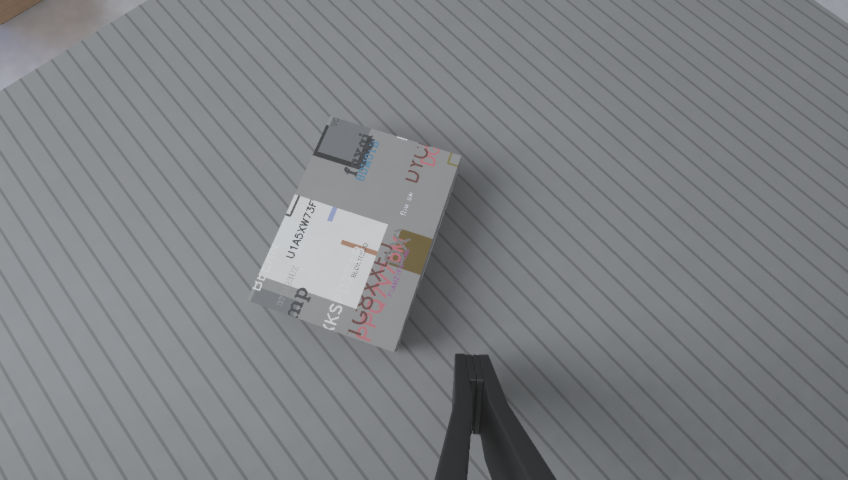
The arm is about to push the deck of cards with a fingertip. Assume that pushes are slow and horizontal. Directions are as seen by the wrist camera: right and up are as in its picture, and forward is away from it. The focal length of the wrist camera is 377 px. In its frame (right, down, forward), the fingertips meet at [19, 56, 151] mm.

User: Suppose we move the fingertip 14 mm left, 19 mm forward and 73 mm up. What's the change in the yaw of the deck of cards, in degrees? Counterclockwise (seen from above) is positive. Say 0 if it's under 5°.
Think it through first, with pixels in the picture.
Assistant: The push goes from [470, 379] to [434, 202].
In the picture, it goes mostly up.
The center of mass is at [362, 230].
The push's line passes right of the center of mass.
Pushing up, right of the center of mass, turns it counterclockwise.
Answer: 16

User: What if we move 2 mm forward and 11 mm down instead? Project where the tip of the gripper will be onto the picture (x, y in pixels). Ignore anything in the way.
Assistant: [469, 405]
